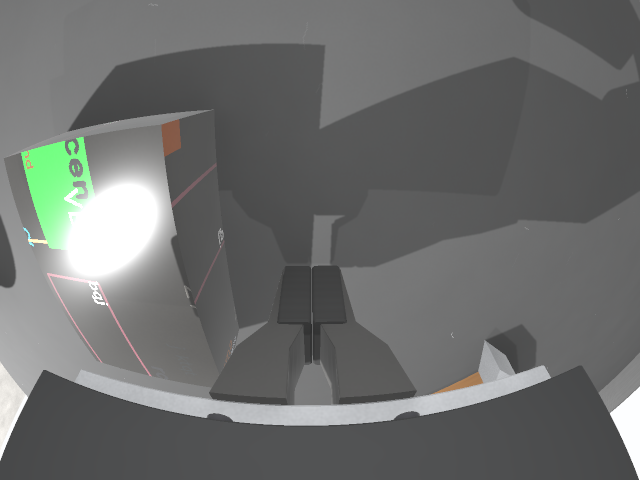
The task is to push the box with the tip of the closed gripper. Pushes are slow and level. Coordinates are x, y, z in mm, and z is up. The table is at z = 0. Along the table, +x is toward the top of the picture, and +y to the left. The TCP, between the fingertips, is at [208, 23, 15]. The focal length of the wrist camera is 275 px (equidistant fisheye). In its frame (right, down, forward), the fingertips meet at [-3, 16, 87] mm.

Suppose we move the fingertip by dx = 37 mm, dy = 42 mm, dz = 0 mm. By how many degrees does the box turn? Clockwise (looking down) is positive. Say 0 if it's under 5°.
-25
